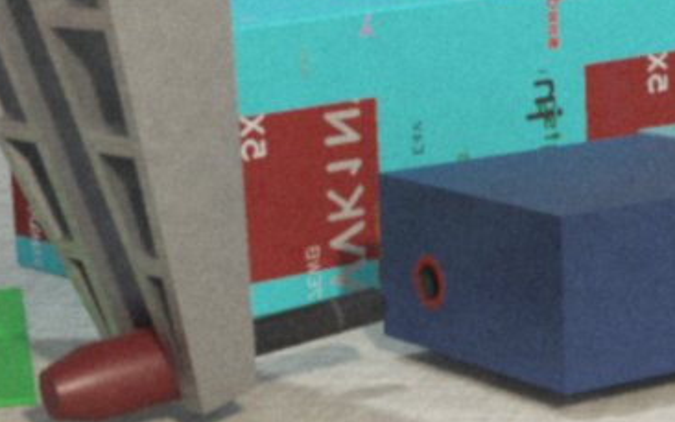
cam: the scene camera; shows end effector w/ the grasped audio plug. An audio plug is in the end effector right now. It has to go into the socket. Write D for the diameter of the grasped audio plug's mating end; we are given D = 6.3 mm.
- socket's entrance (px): (429,282)
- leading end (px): (380,303)
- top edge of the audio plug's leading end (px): (376,290)
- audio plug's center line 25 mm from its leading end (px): (249,339)
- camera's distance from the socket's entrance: 47.2 cm
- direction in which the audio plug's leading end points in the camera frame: [0.85, -0.23, 0.48]
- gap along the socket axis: 11.5 mm
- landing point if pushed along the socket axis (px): (436,292)
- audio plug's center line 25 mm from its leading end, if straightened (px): (251,326)
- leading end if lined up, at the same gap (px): (372,292)
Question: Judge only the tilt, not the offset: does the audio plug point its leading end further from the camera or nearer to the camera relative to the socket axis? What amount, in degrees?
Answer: 4 degrees nearer
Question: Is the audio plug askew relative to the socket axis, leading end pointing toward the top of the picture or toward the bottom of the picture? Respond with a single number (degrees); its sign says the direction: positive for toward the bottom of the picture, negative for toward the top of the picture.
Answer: -5
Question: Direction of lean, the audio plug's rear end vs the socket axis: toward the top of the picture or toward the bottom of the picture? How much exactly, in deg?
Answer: 5 degrees down
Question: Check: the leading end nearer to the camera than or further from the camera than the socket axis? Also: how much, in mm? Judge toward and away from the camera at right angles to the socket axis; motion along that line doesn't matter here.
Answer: 1.9 mm nearer
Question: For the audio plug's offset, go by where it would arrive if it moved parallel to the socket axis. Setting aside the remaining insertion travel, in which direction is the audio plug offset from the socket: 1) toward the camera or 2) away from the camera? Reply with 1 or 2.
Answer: 1
